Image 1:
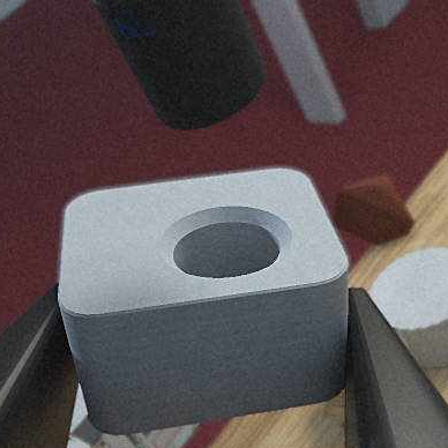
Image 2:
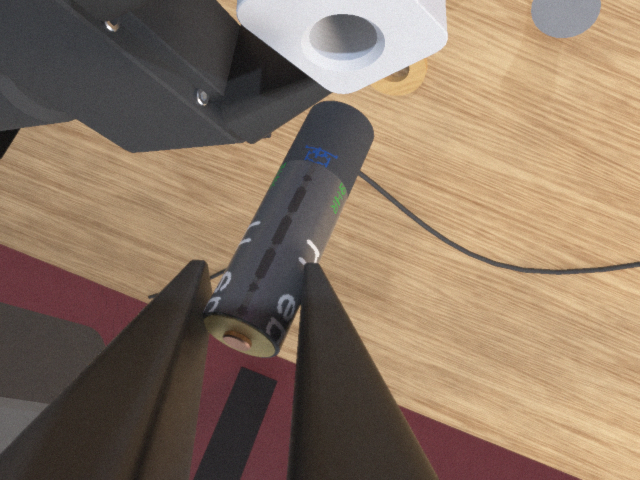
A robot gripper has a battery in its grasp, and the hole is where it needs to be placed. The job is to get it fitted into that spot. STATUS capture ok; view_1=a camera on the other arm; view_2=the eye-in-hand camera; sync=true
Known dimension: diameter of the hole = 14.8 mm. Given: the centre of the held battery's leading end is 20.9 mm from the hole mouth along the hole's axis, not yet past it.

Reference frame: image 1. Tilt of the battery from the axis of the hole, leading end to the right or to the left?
right
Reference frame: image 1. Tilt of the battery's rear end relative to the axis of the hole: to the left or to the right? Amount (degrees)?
left, 18°
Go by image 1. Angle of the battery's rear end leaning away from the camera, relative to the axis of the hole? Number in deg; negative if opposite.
-11
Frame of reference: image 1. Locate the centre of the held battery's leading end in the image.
(211, 92)
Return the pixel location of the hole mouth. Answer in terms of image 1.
(225, 239)
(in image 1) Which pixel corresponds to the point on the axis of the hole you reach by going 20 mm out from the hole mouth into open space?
(212, 100)
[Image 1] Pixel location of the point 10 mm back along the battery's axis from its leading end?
(177, 20)
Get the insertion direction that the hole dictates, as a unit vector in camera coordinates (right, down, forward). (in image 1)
[0.05, 0.81, 0.58]
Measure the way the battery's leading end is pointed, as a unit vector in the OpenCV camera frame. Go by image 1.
[0.33, 0.62, 0.71]
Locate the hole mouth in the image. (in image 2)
(343, 44)
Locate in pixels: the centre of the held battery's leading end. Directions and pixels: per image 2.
(341, 125)
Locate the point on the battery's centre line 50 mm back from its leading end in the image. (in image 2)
(239, 337)
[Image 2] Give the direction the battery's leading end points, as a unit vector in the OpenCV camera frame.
[0.36, -0.79, 0.50]
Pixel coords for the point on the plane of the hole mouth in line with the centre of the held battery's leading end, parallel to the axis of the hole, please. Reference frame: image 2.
(342, 44)
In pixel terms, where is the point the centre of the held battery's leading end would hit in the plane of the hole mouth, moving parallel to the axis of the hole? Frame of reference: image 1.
(225, 239)
